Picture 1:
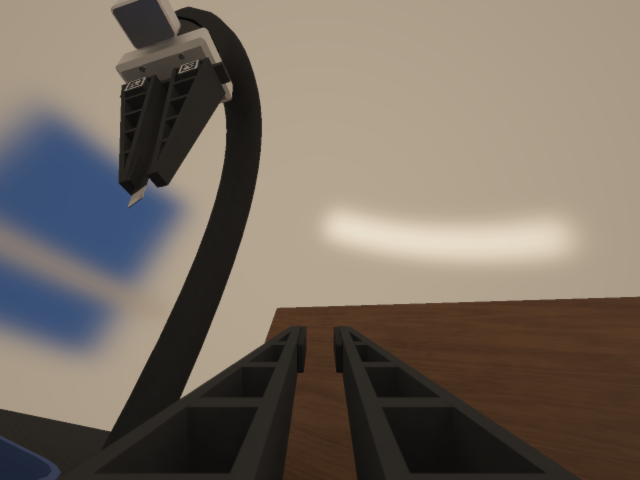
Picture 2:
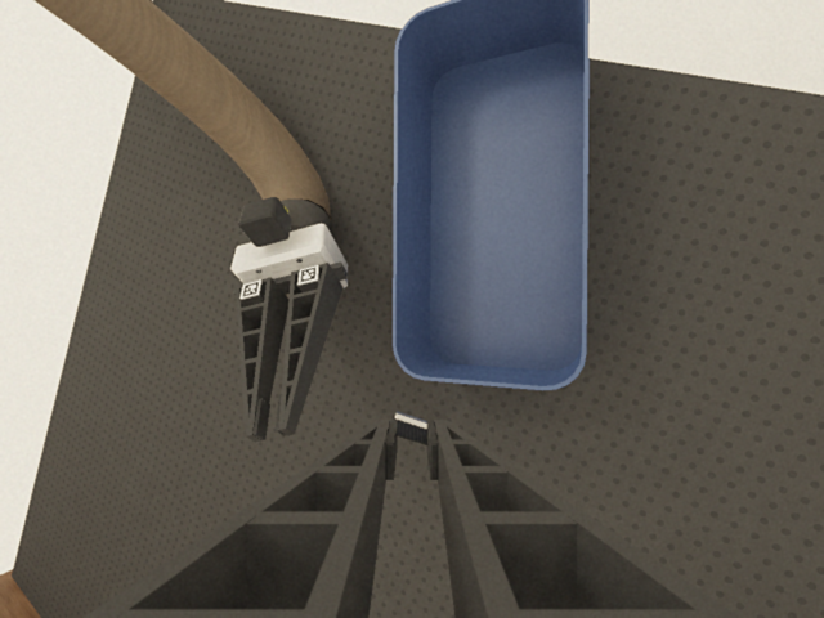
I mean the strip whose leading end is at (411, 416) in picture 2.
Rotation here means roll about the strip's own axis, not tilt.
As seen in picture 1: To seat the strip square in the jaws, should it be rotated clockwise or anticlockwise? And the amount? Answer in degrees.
clockwise, 18°
